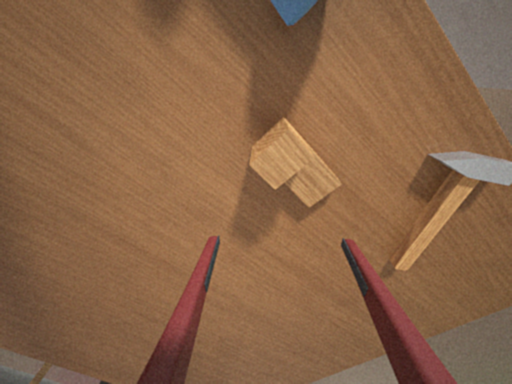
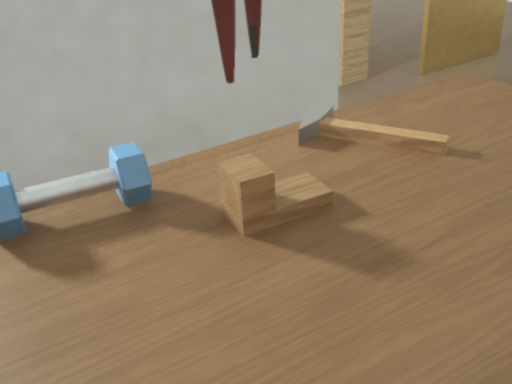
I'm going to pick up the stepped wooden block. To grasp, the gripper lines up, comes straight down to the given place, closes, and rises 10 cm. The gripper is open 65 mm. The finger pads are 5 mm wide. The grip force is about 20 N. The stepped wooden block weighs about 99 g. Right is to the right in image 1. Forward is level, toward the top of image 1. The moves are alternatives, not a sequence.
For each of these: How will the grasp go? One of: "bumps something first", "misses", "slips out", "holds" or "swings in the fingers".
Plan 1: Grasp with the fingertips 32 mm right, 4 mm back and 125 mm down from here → bumps something first
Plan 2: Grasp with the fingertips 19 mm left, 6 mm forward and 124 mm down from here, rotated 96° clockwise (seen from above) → slips out
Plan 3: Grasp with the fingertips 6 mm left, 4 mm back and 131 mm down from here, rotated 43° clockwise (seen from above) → holds
